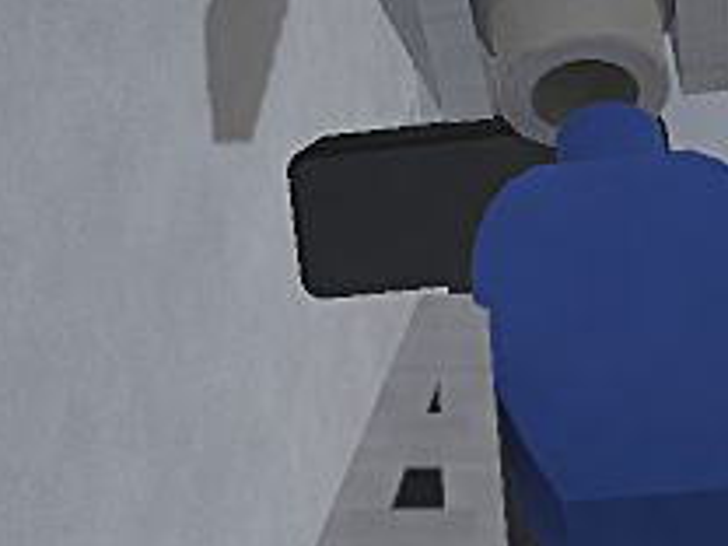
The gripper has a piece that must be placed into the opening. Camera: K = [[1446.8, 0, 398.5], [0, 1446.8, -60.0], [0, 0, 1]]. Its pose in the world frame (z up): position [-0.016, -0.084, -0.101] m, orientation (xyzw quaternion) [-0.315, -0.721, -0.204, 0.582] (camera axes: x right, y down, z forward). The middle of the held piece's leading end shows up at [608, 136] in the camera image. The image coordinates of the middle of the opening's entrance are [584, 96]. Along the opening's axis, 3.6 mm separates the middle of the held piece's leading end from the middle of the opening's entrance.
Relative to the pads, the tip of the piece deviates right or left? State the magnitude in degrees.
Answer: right, 1°
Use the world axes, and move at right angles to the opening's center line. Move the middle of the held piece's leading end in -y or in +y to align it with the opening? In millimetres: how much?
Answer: -y, 1 mm
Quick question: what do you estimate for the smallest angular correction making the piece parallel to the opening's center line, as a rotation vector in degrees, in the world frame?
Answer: [0, 0, 2]
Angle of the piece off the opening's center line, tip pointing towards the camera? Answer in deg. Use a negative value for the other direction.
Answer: -2
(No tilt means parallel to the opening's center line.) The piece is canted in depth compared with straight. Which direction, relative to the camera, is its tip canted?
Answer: Away from the camera
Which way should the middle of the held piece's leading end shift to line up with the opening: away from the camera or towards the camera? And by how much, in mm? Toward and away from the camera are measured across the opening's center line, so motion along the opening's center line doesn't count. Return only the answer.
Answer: towards, 1 mm
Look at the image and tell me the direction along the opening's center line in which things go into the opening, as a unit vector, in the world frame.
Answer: [-0.99, 0.00, -0.13]
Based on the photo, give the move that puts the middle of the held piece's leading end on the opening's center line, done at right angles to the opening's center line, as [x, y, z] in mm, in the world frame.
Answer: [0.2, -1.3, -1.4]
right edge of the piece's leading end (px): [658, 130]
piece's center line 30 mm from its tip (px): [652, 472]
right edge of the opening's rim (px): [639, 90]
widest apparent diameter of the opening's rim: 110 px
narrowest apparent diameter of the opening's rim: 71 px
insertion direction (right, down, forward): [0.00, -0.68, 0.74]
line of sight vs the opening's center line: 49°
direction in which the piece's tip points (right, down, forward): [0.01, -0.65, 0.76]
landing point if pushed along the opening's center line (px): [603, 103]
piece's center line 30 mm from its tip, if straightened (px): [655, 481]
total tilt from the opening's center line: 2°
